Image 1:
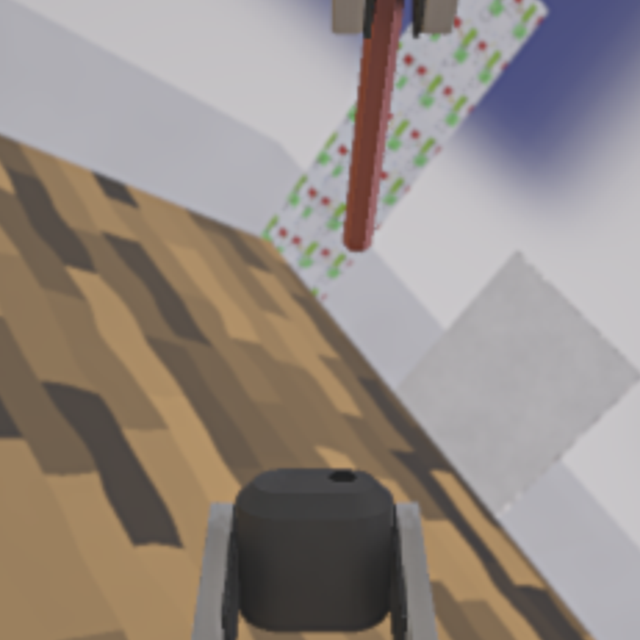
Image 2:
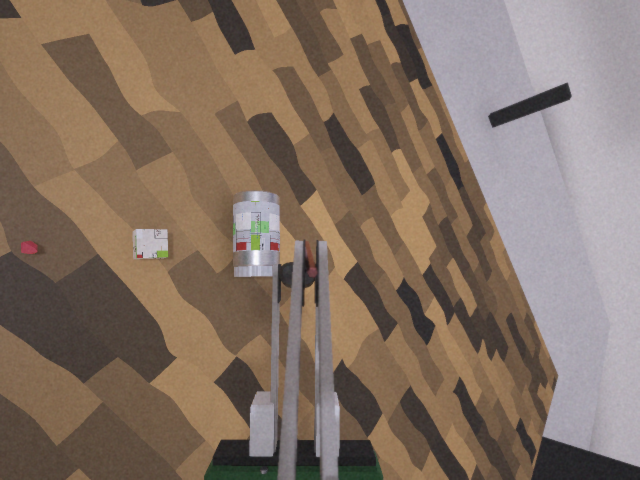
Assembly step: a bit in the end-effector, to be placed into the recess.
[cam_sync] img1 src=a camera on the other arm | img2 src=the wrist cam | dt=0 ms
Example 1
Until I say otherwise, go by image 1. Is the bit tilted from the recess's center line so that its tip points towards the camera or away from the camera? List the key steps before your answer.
If it were straight, the bit would be seen about 80° from end-on
It's seen about 54° from end-on
Its tail end leans 80 - 54 = 26° towards the camera, so its tip points away from the camera
So: away
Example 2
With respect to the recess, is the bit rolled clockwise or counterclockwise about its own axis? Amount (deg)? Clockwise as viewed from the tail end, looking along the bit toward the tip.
Unclear from this view: somewhere between 31 degrees clockwise and 4 degrees counterclockwise. I'd look again from closer, or from another side.
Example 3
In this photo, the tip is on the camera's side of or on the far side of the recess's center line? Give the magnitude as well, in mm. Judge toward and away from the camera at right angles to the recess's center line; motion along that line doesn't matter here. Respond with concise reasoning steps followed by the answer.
Tip at [356, 245], recess at [342, 477]
Gap along the axis ≈ 29.1 mm
Pushed straight in, it lands at [352, 452]
Its miss has a component of 24.6 px away from the camera
Scale that way ≈ 2.88 px/mm
Offset = 24.6 / 2.88 = 8.5 mm
So: 8.5 mm to the far side
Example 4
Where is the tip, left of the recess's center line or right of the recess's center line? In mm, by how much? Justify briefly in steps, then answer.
Tip at [356, 245], recess at [342, 477]
Gap along the axis ≈ 29.1 mm
Pushed straight in, it lands at [352, 452]
Its miss has a component of 9.5 px right
Scale that way ≈ 7.2 px/mm
Offset = 9.5 / 7.2 = 1.3 mm
So: 1.3 mm right
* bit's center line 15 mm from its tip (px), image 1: [369, 137]
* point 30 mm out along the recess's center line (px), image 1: [346, 250]
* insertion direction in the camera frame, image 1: [0.00, 0.90, 0.43]
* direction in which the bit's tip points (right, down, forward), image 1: [-0.06, 0.62, 0.78]
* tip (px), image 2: [305, 244]
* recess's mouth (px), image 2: [303, 270]
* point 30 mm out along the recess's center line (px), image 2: [302, 260]
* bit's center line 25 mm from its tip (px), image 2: [308, 255]
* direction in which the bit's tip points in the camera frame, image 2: [-0.07, -0.20, 0.98]
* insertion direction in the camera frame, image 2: [-0.02, 0.25, 0.97]
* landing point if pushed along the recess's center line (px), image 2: [306, 256]
